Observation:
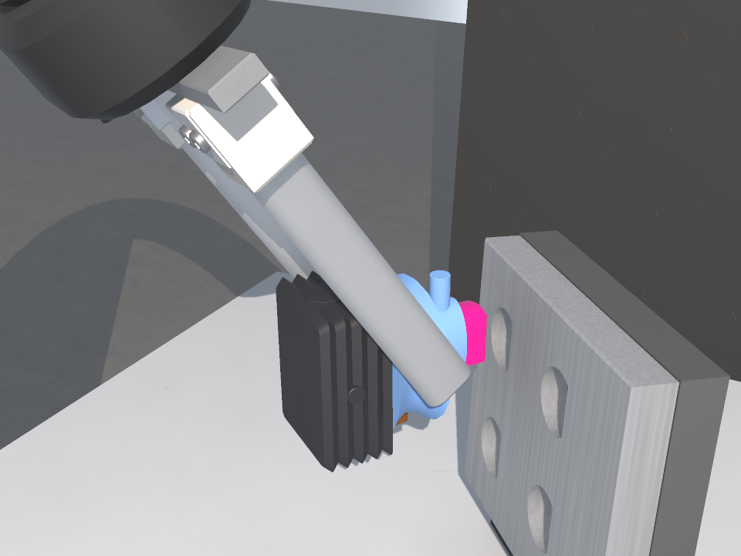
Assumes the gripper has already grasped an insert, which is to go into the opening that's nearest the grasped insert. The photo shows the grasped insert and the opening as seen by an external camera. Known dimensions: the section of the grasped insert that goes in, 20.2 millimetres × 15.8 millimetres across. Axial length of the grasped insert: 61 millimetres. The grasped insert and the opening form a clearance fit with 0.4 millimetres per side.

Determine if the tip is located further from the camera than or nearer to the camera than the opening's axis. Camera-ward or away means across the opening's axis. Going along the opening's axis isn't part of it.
nearer
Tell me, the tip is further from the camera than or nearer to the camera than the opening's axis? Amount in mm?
nearer, 7.6 mm
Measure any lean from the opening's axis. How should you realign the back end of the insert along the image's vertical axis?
Tilt it up
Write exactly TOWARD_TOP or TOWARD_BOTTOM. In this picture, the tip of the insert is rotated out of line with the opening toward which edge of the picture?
TOWARD_TOP
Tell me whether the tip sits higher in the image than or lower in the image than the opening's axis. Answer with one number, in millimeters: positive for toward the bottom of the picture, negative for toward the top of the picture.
-3.5
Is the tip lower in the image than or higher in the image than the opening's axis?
higher
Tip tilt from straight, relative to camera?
8.3° away from the camera.
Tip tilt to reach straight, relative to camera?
8.3° toward the camera.
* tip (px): [476, 330]
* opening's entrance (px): [503, 339]
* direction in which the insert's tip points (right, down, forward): [0.90, -0.20, 0.39]
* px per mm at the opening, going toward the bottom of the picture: 3.1
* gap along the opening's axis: 11.5 mm
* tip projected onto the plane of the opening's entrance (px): [510, 327]
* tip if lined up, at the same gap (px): [469, 342]
